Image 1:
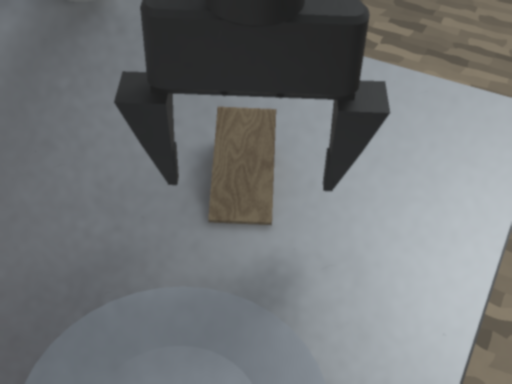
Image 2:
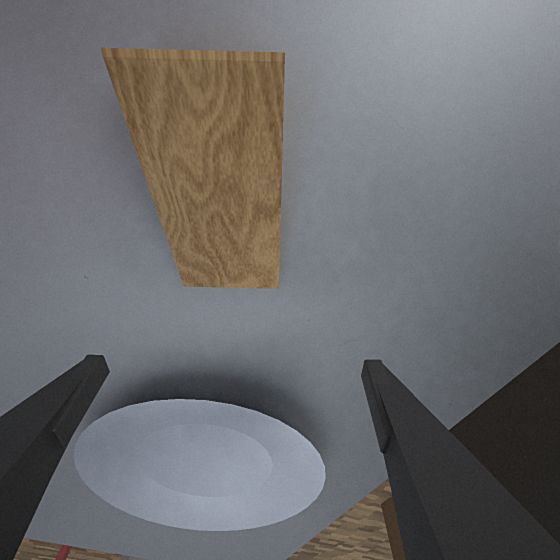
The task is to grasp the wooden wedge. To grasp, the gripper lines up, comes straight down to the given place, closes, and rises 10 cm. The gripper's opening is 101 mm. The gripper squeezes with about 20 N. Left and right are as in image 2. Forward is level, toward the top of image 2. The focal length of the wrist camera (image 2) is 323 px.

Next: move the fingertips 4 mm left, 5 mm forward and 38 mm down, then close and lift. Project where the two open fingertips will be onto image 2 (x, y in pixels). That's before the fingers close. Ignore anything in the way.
(132, 297) and (338, 301)

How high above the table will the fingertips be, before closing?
10 mm

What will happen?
The fingers miss it, and close on air.

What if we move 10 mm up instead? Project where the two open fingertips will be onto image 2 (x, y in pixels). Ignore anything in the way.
(95, 382) and (367, 387)

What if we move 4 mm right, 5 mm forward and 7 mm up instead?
(106, 369) and (379, 374)

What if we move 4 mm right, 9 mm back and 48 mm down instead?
(161, 306) and (349, 310)

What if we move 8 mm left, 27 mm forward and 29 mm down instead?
(102, 268) and (338, 272)

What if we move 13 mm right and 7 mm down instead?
(146, 351) and (390, 355)

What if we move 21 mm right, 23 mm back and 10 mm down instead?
(177, 382) and (396, 386)
